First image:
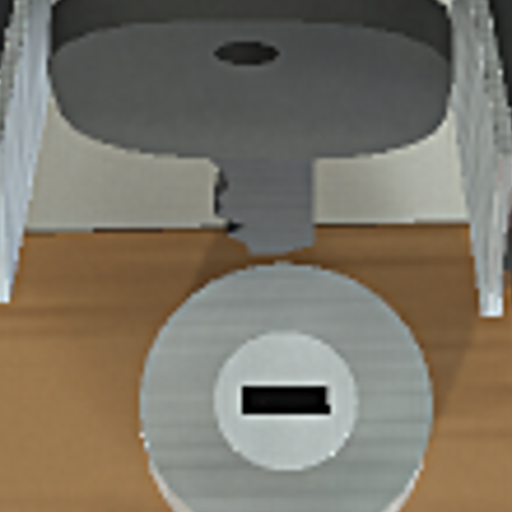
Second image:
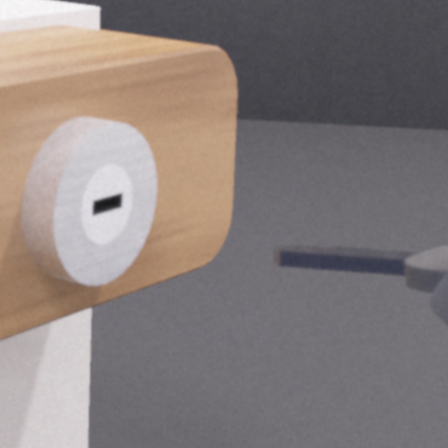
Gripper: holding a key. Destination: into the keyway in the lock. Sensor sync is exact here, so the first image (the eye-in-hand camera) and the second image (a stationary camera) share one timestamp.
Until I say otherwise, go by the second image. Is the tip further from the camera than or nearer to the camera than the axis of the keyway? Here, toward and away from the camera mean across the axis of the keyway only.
further

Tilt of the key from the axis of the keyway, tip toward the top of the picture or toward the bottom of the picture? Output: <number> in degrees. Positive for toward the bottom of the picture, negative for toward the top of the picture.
7

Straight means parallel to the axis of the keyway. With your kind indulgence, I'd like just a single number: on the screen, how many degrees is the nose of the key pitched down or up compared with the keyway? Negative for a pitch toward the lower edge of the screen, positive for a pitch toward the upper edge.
-7°
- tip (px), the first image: (264, 238)
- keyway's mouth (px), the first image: (285, 400)
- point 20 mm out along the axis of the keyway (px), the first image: (289, 332)
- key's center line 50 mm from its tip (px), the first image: (246, 14)
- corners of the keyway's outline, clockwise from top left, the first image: (242, 387), (328, 385), (329, 413), (242, 415)
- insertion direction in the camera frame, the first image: [0.03, 0.46, 0.89]
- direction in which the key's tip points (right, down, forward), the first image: [0.06, 0.36, 0.93]
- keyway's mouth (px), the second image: (107, 204)
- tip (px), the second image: (277, 253)
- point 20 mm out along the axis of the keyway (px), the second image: (198, 223)
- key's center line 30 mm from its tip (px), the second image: (436, 265)
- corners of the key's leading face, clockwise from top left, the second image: (273, 247), (280, 244), (281, 260), (273, 262)
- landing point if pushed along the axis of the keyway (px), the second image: (114, 219)
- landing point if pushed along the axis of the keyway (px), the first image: (262, 370)

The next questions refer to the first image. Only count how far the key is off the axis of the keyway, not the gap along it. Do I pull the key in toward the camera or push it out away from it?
Pull it in toward the camera, 3.0 mm.

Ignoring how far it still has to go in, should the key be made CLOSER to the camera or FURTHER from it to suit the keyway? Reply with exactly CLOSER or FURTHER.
CLOSER
